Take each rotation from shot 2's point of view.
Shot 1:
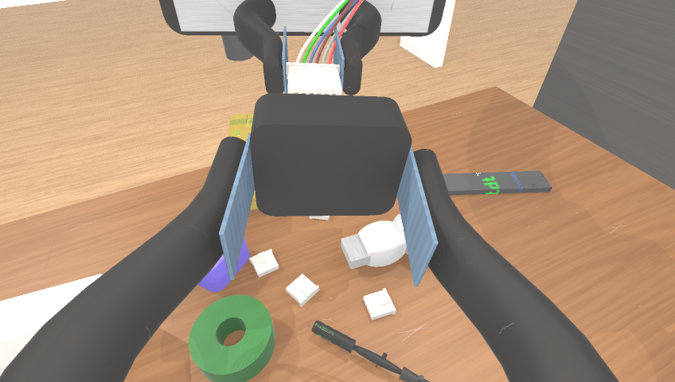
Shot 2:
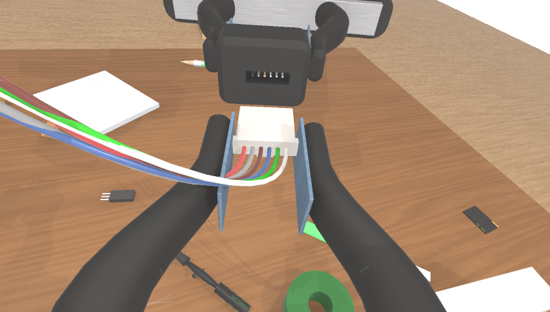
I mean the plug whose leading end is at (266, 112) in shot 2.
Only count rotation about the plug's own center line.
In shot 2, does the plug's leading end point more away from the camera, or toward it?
away
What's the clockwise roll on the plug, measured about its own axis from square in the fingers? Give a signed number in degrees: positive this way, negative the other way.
-3
